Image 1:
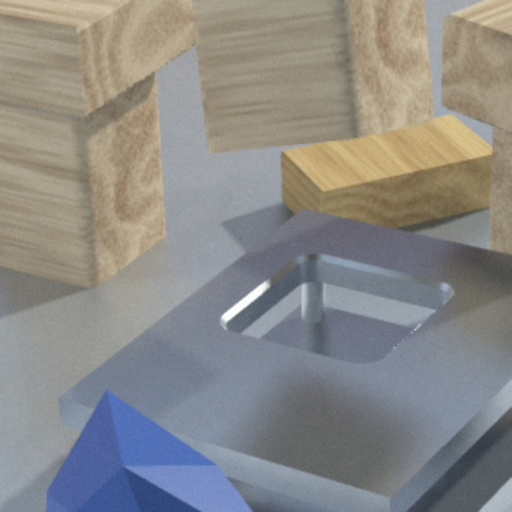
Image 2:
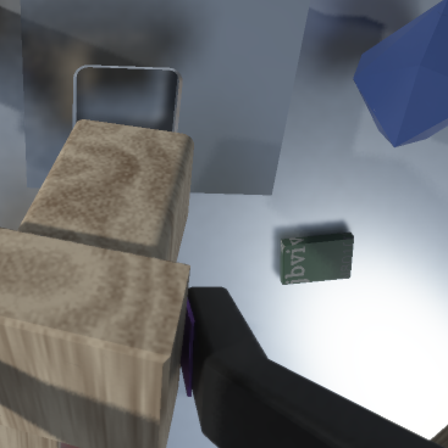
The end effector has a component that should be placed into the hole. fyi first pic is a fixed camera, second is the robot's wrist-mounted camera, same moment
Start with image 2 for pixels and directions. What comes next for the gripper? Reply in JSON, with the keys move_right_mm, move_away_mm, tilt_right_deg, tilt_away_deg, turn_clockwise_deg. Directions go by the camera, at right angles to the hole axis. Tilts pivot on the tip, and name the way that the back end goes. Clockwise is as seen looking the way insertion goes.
{"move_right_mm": -0.9, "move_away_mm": -2.3, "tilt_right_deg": 17, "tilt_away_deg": -13, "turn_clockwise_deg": 2}

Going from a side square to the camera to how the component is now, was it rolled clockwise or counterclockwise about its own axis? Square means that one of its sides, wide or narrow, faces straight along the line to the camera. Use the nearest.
counterclockwise

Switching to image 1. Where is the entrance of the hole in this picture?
[336, 306]

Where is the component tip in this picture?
[321, 136]

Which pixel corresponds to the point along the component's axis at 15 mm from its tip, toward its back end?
[313, 55]

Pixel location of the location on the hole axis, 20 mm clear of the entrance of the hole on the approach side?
[335, 214]

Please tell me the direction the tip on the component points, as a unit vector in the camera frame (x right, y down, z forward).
[0.14, 0.97, 0.21]

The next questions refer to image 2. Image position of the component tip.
[133, 172]

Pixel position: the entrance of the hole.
[125, 118]

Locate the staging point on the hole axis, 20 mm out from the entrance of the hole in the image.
[127, 142]

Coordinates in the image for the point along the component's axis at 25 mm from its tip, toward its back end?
[108, 237]

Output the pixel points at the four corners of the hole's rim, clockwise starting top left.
[76, 67], [180, 71], [171, 164], [75, 161]

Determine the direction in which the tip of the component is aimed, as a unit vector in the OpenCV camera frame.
[0.28, -0.64, 0.71]

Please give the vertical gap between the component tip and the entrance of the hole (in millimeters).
36.0

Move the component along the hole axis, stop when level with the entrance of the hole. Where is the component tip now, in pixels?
[128, 124]

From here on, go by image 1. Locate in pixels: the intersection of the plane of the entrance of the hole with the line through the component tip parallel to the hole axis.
[324, 306]

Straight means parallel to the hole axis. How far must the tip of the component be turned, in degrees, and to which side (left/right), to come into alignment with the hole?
4.9 degrees, left

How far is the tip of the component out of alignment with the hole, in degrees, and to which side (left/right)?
4.9 degrees, right
